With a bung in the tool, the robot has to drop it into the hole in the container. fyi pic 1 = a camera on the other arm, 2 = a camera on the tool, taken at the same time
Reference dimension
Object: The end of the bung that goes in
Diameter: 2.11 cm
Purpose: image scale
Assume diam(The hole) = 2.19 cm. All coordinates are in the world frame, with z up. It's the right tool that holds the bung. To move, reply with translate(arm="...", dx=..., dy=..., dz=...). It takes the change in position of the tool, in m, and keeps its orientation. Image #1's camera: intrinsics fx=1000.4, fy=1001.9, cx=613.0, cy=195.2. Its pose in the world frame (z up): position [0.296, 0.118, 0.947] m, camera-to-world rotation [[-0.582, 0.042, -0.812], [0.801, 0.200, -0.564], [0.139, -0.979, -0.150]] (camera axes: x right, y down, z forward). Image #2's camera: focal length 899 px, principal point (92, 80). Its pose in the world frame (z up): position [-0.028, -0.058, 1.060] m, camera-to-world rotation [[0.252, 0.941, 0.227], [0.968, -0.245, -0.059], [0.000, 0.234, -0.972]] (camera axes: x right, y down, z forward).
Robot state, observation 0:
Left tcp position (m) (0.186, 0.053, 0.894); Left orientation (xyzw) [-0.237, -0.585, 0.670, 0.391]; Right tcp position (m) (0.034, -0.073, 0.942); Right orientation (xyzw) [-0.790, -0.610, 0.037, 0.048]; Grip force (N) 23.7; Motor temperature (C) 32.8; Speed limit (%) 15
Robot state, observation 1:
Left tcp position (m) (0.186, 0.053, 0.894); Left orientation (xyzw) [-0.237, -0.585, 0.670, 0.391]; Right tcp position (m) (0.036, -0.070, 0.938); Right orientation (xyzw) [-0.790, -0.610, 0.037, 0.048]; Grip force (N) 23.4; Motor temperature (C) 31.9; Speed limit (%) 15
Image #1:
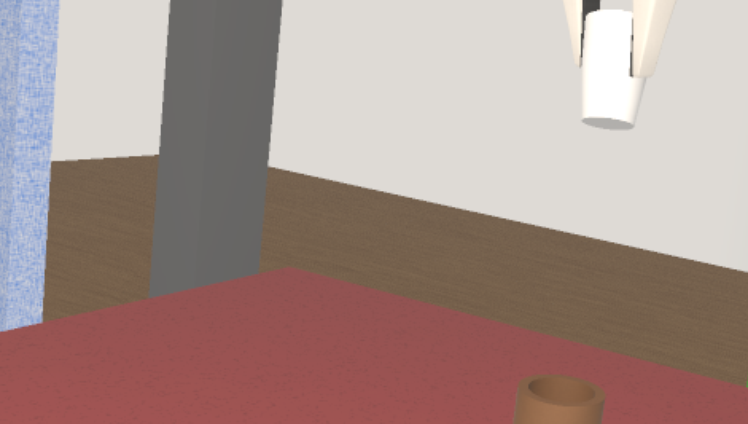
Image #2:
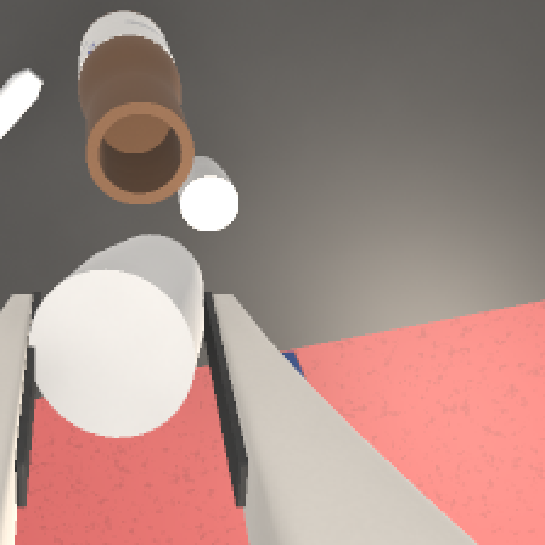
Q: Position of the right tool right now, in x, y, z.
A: (0.036, -0.070, 0.938)
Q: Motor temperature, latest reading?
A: 31.9 C
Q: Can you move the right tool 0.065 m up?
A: translate(arm="right", dx=0.000, dy=0.000, dz=0.065)
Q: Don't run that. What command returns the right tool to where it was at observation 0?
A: translate(arm="right", dx=-0.002, dy=-0.003, dz=0.004)
